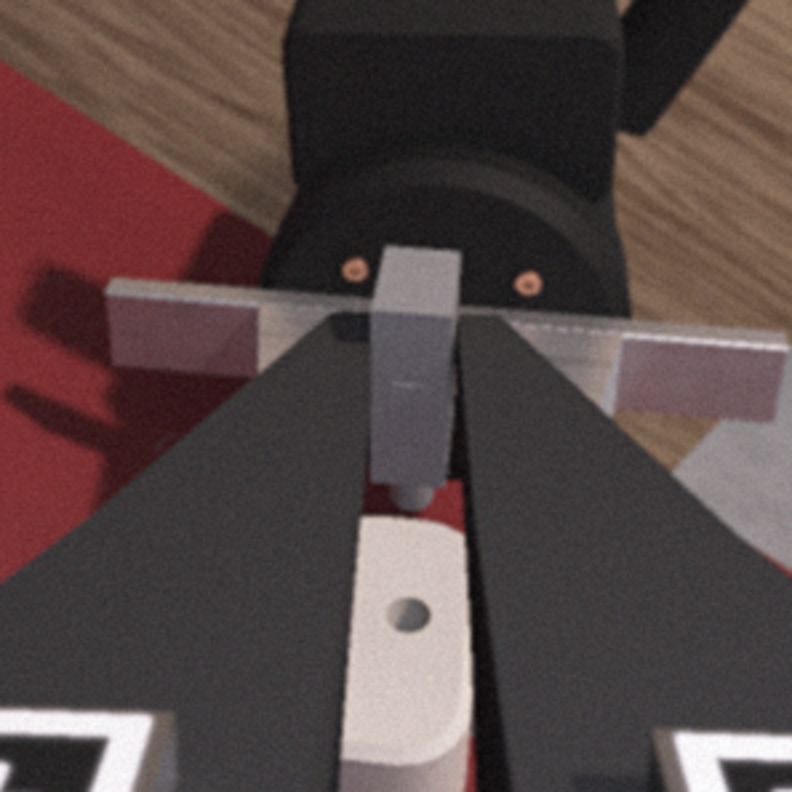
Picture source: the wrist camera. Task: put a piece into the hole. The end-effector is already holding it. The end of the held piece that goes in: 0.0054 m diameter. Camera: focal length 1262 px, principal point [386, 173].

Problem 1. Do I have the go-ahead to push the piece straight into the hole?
Yes. It's lined up and straight, so guide it straight in.

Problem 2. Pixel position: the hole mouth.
[408, 614]

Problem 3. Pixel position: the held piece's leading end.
[411, 495]

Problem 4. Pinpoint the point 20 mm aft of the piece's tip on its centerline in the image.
[414, 372]

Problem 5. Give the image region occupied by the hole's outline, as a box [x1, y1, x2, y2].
[386, 596, 431, 633]

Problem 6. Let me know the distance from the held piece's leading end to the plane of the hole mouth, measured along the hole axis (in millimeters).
21.9

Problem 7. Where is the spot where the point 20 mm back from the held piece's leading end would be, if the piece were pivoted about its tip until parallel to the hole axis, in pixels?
[414, 372]

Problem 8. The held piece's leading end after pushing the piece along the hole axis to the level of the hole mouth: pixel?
[408, 614]

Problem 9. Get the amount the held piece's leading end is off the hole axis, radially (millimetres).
0.0
